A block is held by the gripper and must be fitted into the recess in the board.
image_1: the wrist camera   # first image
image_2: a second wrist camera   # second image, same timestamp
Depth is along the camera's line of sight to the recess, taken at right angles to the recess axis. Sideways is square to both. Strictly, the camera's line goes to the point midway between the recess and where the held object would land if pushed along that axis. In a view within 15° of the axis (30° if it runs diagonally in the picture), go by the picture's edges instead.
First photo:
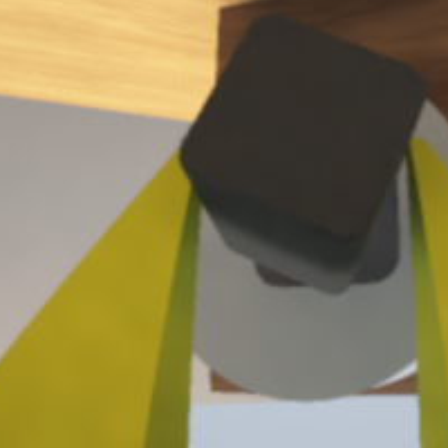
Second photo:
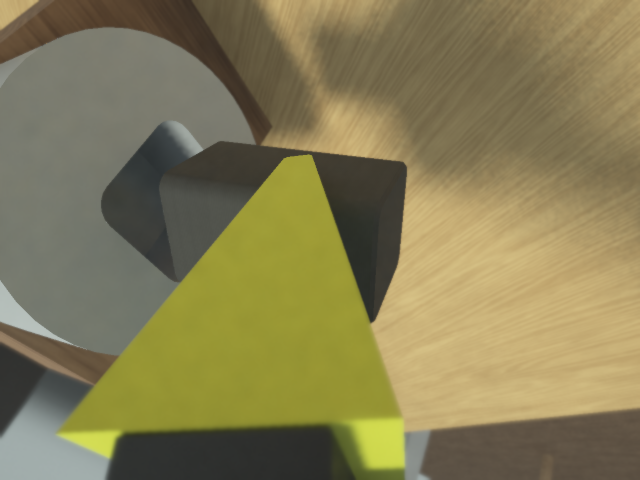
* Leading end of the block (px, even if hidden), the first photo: (308,212)
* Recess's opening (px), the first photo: (323,209)
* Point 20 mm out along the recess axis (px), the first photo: (296,193)
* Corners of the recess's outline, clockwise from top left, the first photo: (254,145), (394,129), (401,282), (253,288)
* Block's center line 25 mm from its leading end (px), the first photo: (307,177)
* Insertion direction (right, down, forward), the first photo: [0.32, 0.23, 0.92]
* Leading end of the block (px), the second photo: (200,209)
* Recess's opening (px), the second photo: (178,202)
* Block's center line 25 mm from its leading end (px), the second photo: (281,223)
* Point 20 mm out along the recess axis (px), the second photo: (224,201)
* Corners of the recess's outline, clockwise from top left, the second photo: (171,109), (243,199), (184,292), (89,207)
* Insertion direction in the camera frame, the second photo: [-0.81, -0.03, 0.58]
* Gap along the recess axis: 12 mm
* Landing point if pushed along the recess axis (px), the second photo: (173,209)
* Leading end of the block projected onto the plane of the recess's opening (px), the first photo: (323,220)

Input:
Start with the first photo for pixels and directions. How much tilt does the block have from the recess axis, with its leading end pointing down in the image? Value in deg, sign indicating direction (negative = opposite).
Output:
+14

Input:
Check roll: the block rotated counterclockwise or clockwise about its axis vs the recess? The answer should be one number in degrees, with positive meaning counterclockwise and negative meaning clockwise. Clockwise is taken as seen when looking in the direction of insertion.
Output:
-25

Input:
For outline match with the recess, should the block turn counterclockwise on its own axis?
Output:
Yes

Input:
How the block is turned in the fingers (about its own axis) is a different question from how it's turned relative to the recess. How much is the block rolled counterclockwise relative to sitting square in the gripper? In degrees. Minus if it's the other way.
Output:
-25

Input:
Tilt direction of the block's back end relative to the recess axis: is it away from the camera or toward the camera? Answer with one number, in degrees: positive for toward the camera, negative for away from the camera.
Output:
+13

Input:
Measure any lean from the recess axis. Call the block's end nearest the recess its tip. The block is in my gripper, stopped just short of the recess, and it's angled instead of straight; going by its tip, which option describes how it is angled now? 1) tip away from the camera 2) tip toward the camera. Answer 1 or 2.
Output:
1

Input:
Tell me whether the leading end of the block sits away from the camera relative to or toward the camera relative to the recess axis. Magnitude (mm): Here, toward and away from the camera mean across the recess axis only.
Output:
2 mm toward

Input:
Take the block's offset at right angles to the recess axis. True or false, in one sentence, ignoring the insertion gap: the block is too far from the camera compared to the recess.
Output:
False, it is not too far from the camera.

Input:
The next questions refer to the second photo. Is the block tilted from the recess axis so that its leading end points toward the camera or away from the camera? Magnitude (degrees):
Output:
17° toward

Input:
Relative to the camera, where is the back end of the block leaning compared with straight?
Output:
Away from the camera
